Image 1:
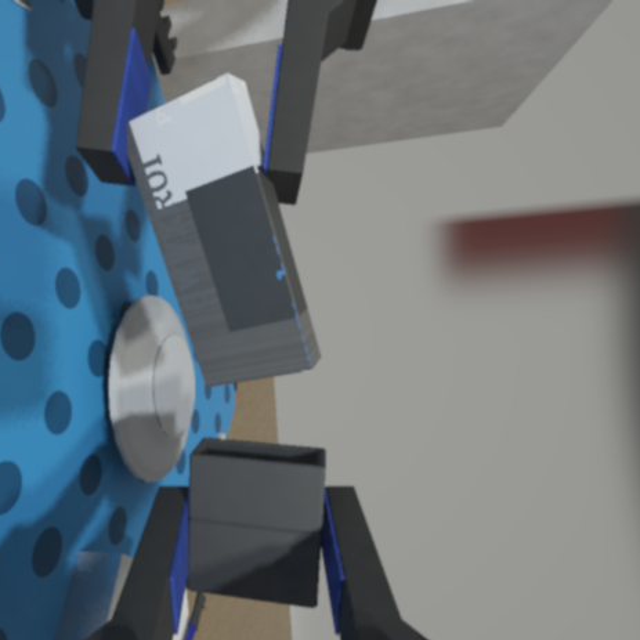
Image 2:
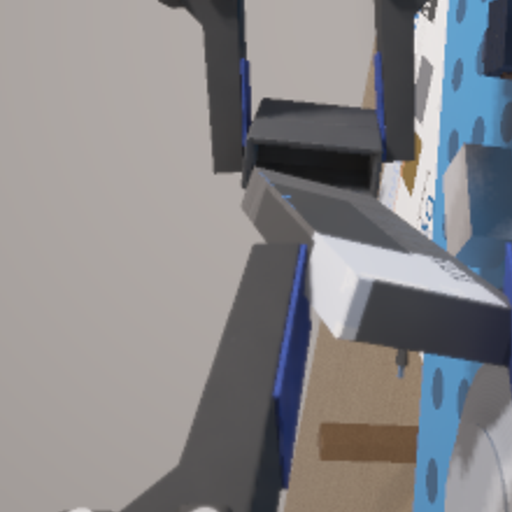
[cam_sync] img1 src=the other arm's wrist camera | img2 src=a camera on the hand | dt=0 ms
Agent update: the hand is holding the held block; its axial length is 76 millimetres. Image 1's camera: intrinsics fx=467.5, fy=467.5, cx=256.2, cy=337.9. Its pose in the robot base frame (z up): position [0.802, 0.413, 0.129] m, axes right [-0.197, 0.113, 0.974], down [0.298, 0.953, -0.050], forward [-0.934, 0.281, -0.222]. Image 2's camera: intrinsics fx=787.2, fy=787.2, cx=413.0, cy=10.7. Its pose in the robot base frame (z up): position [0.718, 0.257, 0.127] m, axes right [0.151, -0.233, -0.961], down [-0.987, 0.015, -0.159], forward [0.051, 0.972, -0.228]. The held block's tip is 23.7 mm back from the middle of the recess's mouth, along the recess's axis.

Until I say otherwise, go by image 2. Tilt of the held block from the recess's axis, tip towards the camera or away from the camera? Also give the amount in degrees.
Away, 8°
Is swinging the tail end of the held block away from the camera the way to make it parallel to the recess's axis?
Yes
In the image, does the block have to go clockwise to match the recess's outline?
No.
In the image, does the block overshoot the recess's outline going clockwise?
Yes.
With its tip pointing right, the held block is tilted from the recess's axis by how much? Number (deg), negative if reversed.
-18
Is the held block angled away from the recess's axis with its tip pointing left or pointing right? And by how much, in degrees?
Left, 18°
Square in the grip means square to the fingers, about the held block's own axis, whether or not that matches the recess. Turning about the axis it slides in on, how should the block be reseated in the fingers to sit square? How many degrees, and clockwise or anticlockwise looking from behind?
20 degrees anticlockwise
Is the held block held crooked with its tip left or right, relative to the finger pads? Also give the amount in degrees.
Left, 23°
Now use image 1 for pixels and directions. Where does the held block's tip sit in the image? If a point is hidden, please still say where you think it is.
[263, 373]
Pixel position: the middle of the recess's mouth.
[259, 451]
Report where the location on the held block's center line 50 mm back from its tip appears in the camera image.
[210, 204]
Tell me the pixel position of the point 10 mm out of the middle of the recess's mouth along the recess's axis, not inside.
[261, 418]
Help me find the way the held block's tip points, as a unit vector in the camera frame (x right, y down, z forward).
[0.29, 0.94, 0.20]
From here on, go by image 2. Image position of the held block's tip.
[309, 201]
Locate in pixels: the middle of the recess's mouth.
[312, 169]
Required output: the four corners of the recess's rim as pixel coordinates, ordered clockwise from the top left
[253, 144], [374, 156], [370, 193], [249, 182]
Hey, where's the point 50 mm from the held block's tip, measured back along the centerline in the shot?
[379, 269]
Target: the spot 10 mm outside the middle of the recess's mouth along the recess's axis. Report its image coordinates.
[311, 182]
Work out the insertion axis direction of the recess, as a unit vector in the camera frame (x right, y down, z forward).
[-0.09, -0.15, 0.98]
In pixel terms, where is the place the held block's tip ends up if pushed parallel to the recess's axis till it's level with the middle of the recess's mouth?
[312, 169]
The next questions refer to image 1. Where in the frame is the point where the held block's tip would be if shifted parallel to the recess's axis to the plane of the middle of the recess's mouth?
[259, 451]
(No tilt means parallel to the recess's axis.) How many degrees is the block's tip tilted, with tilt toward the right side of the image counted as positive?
19°
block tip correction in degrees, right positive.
-19
